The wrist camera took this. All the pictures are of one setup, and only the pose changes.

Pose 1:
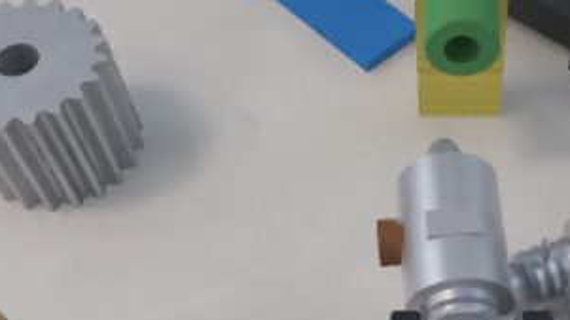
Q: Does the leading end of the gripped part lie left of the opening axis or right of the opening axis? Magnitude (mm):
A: 3 mm left

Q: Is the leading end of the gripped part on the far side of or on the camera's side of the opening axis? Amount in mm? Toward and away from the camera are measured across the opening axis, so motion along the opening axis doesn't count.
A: 0 mm
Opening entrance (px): (461,50)
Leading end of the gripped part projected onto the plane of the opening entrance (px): (442,49)
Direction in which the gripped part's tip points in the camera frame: [-0.09, -0.89, 0.46]

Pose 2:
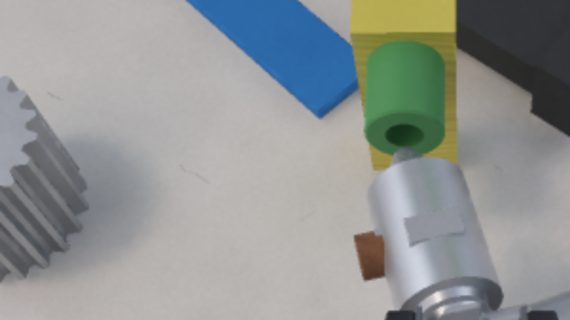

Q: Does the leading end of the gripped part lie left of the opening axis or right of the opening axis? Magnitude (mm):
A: 0 mm

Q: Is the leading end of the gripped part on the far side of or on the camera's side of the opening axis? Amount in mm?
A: 0 mm
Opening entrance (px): (404,135)
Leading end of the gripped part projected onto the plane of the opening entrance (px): (405,135)
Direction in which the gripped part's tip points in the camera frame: [-0.24, -0.85, 0.47]

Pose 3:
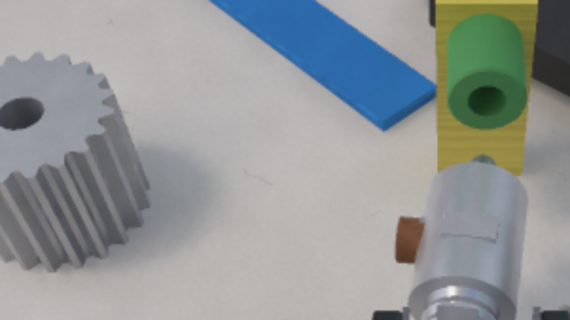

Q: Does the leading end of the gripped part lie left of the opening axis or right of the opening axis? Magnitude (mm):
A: 1 mm left

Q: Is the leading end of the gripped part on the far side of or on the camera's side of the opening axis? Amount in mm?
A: 6 mm to the far side
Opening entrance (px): (486,101)
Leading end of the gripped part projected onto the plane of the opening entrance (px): (482,127)
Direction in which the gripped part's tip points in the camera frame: [0.13, -0.83, 0.55]

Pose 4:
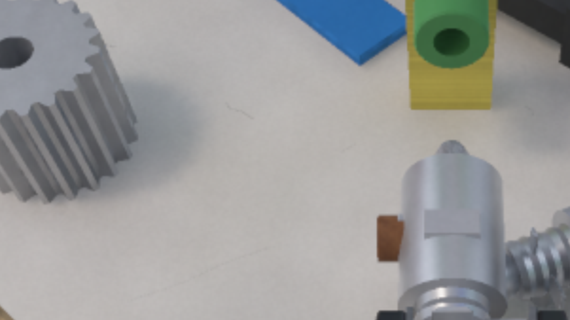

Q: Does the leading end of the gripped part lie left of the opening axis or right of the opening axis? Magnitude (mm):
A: 0 mm

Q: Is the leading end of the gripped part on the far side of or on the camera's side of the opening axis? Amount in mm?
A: 0 mm
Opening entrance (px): (451,42)
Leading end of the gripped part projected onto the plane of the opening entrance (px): (451,42)
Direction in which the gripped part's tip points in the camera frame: [0.00, -0.88, 0.47]

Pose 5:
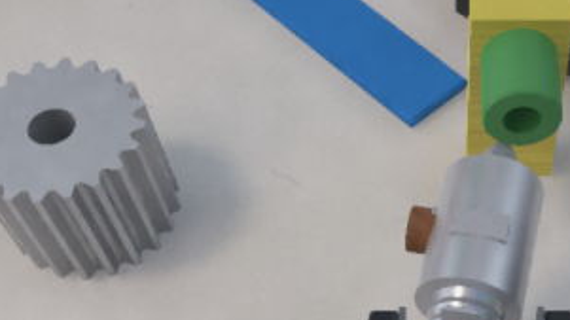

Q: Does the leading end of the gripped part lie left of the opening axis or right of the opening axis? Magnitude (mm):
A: 3 mm left

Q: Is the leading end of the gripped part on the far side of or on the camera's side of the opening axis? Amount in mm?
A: 0 mm
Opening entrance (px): (522,120)
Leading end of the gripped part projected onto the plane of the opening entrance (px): (501,122)
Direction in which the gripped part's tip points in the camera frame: [0.19, -0.87, 0.46]

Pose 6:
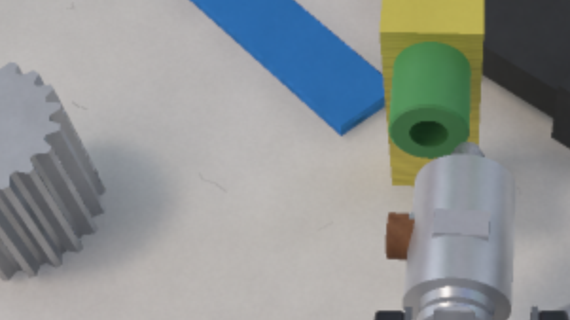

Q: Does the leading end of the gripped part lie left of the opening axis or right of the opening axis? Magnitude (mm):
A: 6 mm right

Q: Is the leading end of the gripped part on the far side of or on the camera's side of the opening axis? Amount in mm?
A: 0 mm
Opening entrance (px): (428,134)
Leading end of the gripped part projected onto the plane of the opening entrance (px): (468,136)
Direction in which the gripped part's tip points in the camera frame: [0.07, -0.87, 0.48]

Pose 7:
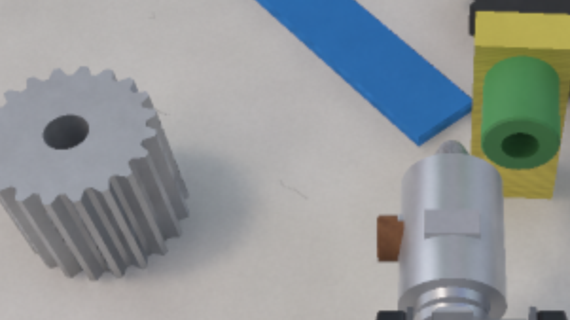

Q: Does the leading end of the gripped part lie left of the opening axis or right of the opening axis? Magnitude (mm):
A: 11 mm left

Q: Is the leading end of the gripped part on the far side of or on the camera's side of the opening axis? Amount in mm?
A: 4 mm to the camera's side
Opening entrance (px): (520,145)
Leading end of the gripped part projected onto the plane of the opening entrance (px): (453,128)
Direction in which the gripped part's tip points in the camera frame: [0.00, -0.88, 0.47]

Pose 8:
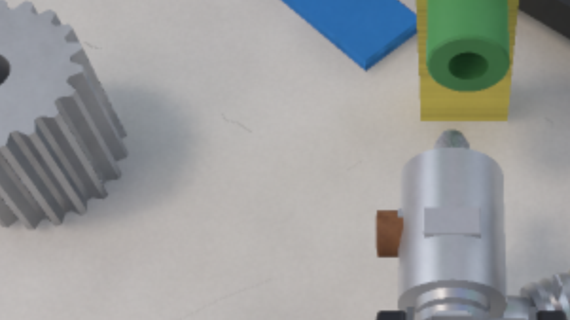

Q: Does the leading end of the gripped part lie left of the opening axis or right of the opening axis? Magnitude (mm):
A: 3 mm left

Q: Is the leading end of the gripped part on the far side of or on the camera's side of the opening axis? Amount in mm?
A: 5 mm to the far side
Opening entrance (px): (468,66)
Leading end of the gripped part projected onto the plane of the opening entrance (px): (451,88)
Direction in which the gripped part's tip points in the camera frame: [0.00, -0.91, 0.41]
